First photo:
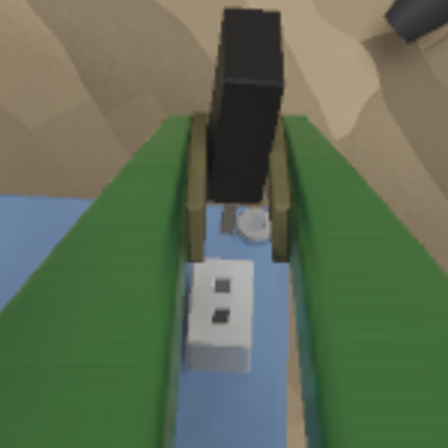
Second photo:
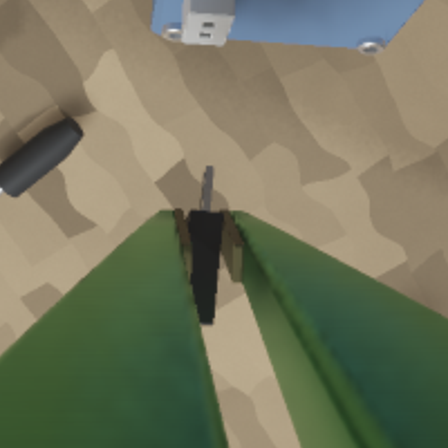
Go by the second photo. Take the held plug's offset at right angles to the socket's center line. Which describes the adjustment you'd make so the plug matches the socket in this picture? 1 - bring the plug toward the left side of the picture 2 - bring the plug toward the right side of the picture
1

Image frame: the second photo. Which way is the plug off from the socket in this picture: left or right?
right

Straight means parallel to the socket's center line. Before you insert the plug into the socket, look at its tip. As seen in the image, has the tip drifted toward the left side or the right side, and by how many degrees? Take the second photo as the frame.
The right side, 4.0 degrees

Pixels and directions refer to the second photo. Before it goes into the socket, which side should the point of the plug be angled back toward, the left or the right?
It should be angled back toward the left.

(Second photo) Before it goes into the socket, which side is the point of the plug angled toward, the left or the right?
It's angled toward the right.

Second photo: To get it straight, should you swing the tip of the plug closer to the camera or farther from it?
farther

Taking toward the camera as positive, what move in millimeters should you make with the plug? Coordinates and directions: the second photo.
-5 mm

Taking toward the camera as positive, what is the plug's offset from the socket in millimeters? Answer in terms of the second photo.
5 mm

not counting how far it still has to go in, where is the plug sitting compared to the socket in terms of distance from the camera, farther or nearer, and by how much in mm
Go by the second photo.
nearer, 5 mm
